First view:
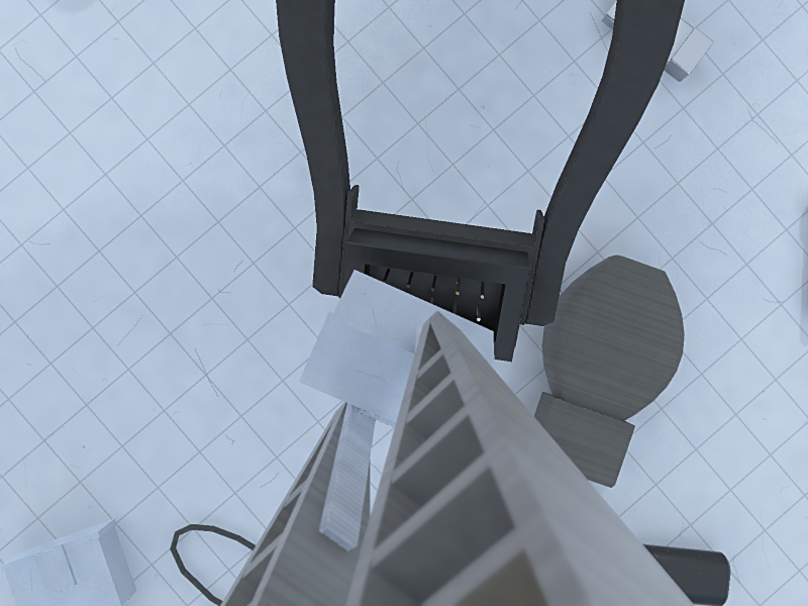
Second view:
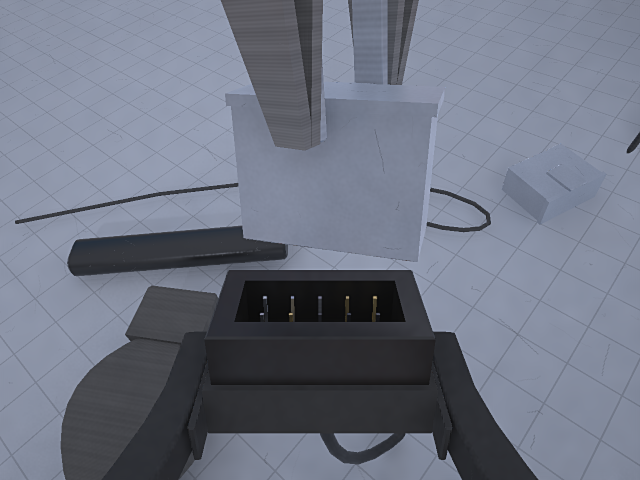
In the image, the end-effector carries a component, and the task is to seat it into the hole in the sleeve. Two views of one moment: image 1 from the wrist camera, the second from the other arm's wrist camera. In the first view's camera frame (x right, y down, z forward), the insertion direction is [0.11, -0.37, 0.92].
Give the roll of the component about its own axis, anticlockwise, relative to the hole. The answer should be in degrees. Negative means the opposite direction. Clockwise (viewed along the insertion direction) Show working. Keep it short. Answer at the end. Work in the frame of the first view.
Across its leading end, its midline runs from (342, 297) to (478, 357)
Matched to the hole, that would run from (337, 317) to (485, 338)
So it's rolled about 17° clockwise
Answer: -17
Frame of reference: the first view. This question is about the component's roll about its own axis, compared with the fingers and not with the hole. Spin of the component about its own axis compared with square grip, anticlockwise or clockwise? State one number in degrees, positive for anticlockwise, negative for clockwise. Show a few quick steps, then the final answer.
Across its leading end, its midline runs from (342, 297) to (478, 357)
Square in the fingers, that would run from (354, 279) to (465, 374)
So it's rolled about 18° anticlockwise
Answer: 18
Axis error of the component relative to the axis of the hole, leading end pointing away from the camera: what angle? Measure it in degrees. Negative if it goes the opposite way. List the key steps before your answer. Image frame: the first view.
If it were straight, the component would be seen about 25° from end-on
It's seen about 25° from end-on
Its tail end leans 25 - 25 = 0°
Answer: 0
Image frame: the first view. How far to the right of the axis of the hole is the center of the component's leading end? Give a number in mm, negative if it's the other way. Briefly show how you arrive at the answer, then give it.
Leading end at (410, 327), hole at (430, 303)
Gap along the axis ≈ 15.6 mm
Pushed straight in, it lands at (417, 301)
Its miss has a component of 13.5 px to the left
Scale that way ≈ 4.16 px/mm
Offset = 13.5 / 4.16 = 3.2 mm
Answer: -3.2
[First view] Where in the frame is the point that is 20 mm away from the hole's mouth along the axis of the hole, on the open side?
(423, 338)
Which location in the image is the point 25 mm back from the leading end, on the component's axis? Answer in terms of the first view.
(399, 381)
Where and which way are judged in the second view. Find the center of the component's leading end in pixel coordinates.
(336, 233)
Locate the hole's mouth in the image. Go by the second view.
(319, 299)
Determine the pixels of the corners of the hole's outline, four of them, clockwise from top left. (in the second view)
(245, 280), (394, 280), (405, 321), (234, 321)
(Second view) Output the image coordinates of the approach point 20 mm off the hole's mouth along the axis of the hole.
(319, 212)
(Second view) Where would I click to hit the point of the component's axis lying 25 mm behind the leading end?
(337, 102)
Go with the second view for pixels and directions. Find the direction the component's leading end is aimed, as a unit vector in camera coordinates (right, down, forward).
[0.01, 0.89, 0.46]
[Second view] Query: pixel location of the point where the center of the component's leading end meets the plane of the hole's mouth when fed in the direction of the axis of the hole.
(335, 299)
